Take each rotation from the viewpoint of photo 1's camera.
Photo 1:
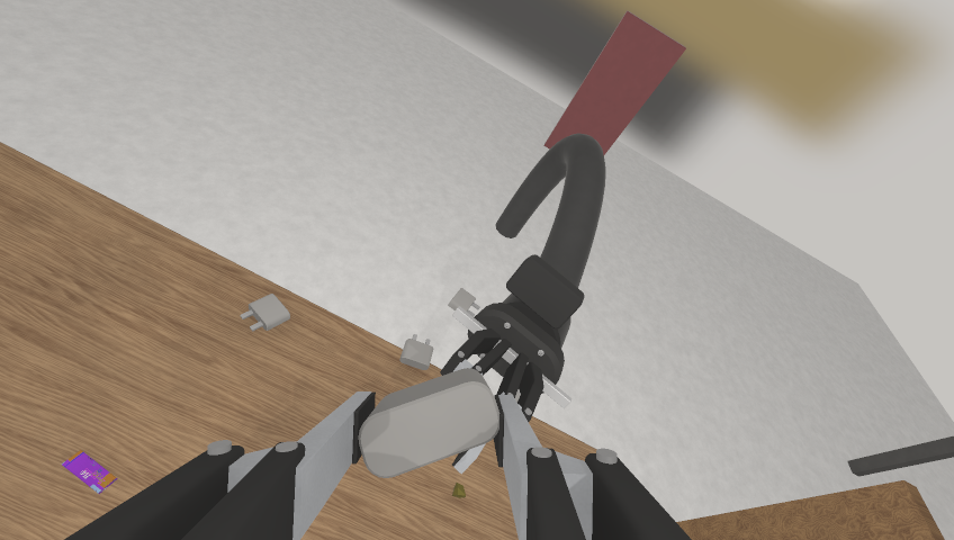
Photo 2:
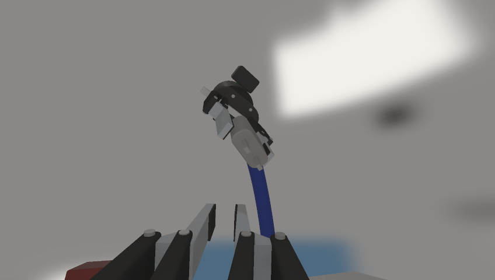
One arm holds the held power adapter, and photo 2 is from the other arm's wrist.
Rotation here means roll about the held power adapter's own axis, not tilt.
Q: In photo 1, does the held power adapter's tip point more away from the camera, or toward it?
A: away
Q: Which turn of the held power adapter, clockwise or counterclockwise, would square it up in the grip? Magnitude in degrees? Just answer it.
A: 20 deg clockwise
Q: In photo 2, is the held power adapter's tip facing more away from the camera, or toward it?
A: toward
